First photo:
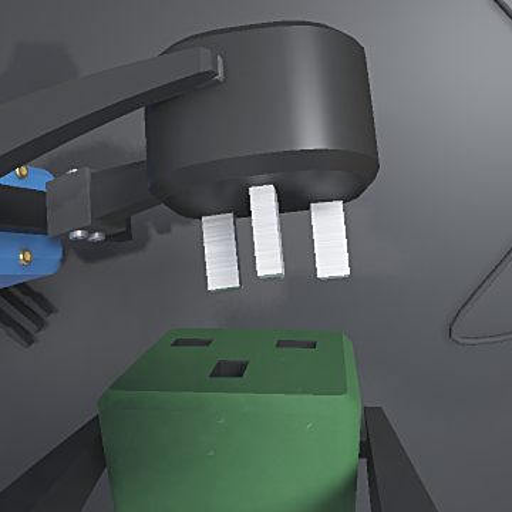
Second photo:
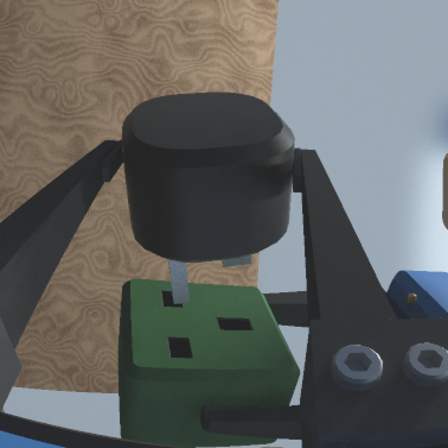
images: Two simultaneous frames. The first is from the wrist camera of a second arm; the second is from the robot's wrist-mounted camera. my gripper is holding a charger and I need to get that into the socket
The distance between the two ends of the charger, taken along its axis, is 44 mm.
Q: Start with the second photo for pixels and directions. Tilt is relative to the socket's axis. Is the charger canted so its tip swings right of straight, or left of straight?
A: Right
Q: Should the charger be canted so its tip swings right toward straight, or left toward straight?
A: Left
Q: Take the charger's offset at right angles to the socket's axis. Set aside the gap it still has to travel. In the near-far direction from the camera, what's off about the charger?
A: It's too far from the camera.
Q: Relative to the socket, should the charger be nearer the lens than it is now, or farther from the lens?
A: Nearer
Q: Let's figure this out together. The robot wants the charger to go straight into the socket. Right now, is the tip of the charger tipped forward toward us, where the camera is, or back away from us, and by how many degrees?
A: Back away from us, 10.4 degrees.
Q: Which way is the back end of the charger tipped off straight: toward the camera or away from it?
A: The back end is tipped toward the camera.
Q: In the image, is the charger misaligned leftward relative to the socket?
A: Yes
